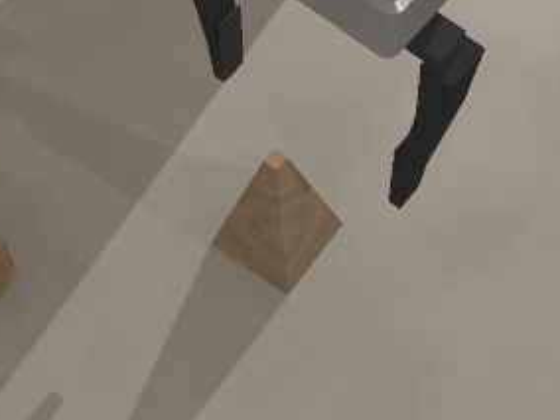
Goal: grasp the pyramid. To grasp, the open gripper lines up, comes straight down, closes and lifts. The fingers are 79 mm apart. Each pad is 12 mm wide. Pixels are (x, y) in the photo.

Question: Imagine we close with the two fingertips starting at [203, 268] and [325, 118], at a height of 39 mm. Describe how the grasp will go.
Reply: It's held firmly, and lifts cleanly.
